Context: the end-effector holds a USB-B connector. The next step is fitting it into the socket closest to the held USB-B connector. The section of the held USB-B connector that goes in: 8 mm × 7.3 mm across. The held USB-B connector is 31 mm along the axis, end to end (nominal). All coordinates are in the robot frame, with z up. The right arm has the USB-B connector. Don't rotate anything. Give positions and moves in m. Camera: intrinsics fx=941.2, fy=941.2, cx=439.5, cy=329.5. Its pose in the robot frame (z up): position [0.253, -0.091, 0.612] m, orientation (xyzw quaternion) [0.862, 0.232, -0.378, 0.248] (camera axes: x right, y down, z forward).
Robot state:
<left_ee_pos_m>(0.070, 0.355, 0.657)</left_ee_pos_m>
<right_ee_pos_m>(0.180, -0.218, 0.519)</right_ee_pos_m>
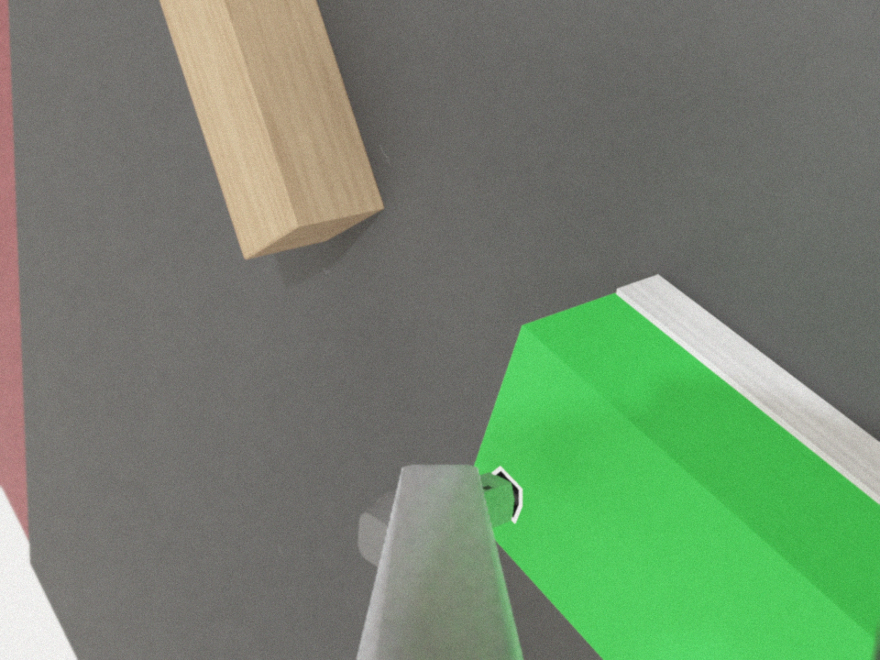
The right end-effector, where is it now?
(0.180, -0.218, 0.519)
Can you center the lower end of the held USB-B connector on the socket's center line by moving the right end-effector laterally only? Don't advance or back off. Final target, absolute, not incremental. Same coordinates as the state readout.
(0.175, -0.228, 0.519)
